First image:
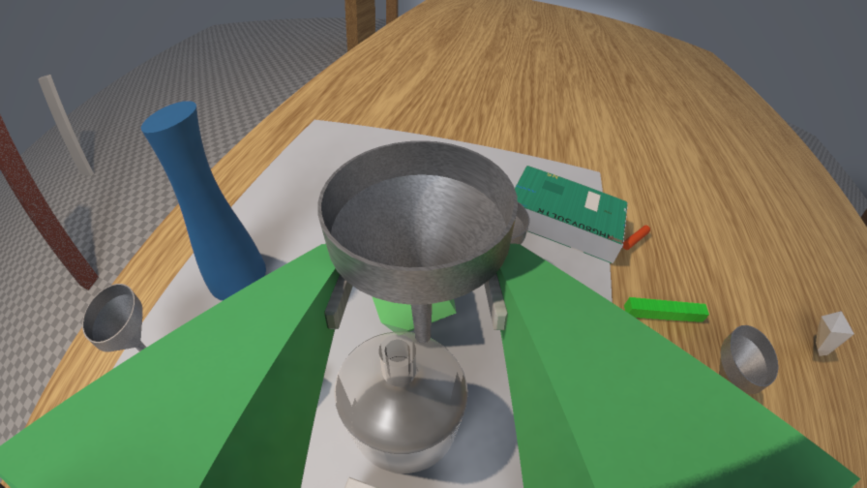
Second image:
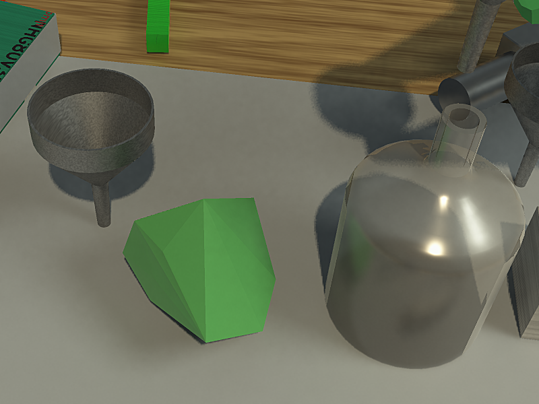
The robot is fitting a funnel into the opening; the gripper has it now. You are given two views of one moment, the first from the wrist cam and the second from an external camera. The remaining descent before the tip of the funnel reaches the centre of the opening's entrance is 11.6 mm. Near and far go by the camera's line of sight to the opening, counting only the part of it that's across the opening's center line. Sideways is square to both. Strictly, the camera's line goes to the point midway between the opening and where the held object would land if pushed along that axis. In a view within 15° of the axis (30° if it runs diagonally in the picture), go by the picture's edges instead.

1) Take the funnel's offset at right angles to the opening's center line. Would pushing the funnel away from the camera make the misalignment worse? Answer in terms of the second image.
Yes
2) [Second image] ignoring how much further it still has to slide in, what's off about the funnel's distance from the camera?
it's too far
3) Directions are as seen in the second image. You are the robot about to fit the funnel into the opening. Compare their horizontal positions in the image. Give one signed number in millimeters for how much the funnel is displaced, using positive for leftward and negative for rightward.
+4 mm
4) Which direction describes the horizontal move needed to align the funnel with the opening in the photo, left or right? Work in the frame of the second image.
Right
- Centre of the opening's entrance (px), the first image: (397,350)
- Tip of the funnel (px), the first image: (423,336)
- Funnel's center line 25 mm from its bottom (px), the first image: (420,290)
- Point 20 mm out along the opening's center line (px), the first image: (395,320)
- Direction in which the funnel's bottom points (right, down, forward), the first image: [0.00, 0.69, 0.73]
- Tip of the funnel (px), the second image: (465,67)
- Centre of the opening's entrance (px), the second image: (464,118)
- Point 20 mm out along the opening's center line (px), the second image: (482,63)
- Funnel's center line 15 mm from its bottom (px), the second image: (480,25)
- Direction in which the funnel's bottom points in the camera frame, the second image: [-0.08, 0.64, 0.76]
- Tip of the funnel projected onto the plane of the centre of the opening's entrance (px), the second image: (455,98)
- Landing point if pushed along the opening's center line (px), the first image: (422,352)
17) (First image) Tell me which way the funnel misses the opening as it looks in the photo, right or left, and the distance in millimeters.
Right, 9 millimeters
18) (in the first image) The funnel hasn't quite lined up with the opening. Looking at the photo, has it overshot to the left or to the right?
It has overshot to the right.
